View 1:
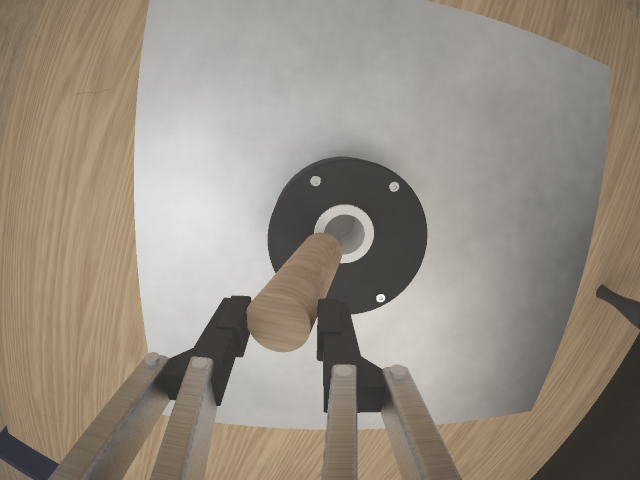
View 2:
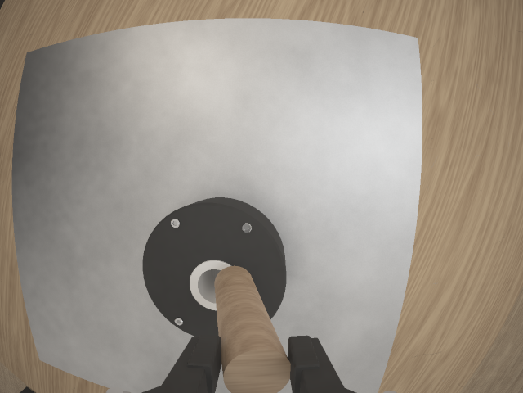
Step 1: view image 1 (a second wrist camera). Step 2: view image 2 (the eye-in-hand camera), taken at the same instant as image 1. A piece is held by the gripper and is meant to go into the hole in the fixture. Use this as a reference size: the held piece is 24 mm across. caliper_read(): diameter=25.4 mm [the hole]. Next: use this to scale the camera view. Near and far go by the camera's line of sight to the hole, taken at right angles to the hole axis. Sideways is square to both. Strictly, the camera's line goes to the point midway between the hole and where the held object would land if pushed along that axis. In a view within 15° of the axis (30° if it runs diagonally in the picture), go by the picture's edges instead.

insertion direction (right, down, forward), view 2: [0.06, -0.08, 1.00]
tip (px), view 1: [321, 252]
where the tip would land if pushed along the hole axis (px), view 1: [320, 246]
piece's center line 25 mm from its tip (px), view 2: [238, 301]
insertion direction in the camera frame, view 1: [-0.06, -0.27, 0.96]

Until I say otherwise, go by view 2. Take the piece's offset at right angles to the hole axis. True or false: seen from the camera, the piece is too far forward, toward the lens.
True

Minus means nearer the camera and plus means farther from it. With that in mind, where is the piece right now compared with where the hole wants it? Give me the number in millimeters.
-13.1 mm
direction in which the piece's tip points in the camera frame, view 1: [0.18, -0.25, 0.95]
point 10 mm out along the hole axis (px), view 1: [346, 239]
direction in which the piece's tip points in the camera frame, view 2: [-0.18, -0.08, 0.98]
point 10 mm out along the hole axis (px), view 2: [212, 292]

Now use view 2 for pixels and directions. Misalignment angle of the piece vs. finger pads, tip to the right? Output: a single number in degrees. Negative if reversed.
-10
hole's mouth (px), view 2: [215, 286]
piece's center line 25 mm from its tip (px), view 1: [313, 266]
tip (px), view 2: [233, 283]
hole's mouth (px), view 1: [344, 234]
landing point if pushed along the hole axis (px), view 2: [236, 277]
